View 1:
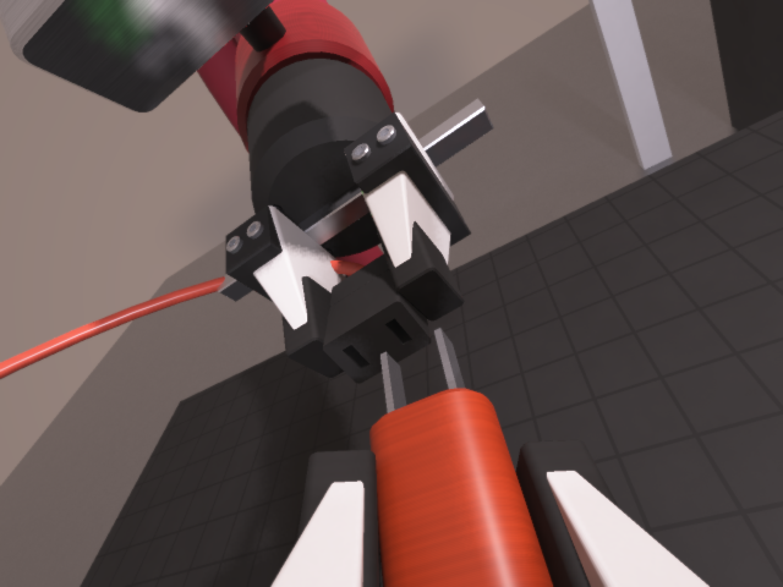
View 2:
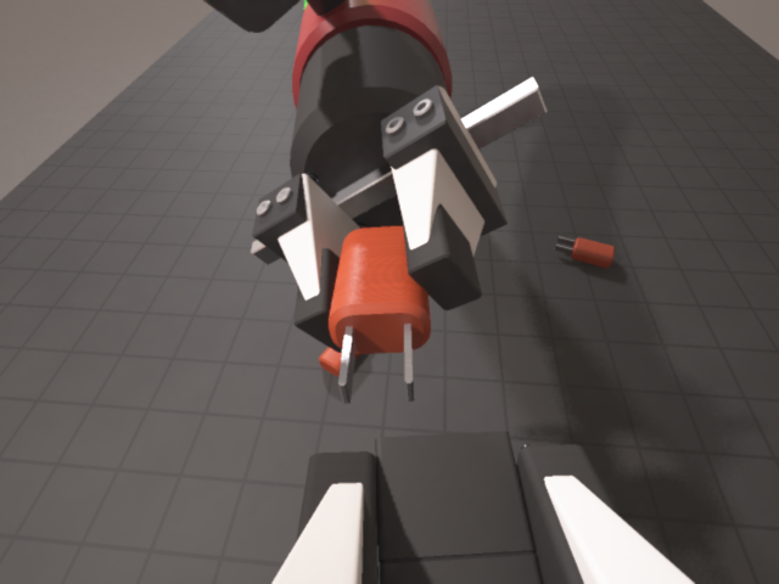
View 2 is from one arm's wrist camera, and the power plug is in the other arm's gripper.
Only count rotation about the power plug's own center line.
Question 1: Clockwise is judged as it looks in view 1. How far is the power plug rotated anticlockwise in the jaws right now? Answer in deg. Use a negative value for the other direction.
28
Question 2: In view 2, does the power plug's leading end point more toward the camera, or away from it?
Toward
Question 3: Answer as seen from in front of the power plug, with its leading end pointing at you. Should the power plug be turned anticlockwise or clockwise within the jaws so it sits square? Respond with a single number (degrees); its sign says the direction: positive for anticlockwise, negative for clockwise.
28
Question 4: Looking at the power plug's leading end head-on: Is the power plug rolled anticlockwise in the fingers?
No
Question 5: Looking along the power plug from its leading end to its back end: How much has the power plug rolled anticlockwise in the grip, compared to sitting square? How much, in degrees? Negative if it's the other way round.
-28
